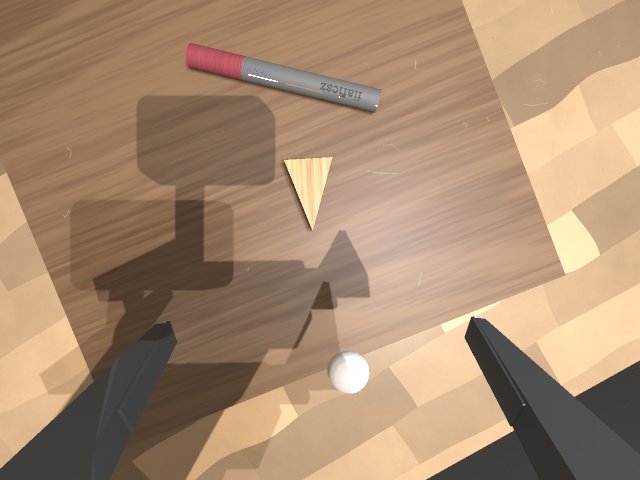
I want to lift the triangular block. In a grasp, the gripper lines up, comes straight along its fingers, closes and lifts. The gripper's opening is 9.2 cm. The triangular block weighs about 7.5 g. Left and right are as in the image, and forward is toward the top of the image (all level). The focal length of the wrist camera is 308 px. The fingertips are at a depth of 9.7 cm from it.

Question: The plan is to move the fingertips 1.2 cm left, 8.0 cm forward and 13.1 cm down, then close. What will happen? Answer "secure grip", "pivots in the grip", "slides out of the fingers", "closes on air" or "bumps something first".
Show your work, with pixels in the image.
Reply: Open fingertips: (241, 165) and (366, 164)
Their height above the table: 0.8 cm
Way in: clear.
The fingers overlap it by 0.9 cm from their tips.
Width at the pads: 3.3 cm
Once gripped, the pads press on it about 5° from head-on.
Weight: about 7.5 g
Center of mass: (310, 184)
The pads can hold that.
Answer: secure grip

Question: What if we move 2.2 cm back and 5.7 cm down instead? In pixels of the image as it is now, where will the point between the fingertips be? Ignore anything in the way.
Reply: (320, 336)

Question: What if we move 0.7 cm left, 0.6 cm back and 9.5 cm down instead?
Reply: (309, 291)

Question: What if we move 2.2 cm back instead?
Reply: (320, 397)

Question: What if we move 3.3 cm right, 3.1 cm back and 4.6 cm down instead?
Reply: (391, 364)
